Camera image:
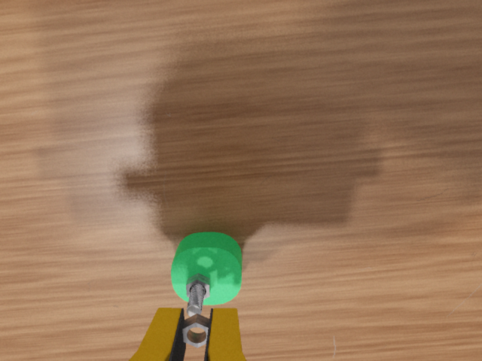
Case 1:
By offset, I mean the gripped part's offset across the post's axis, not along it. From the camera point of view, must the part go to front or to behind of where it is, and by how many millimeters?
To behind, 0.7 mm

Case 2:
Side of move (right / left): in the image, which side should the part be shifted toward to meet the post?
Left
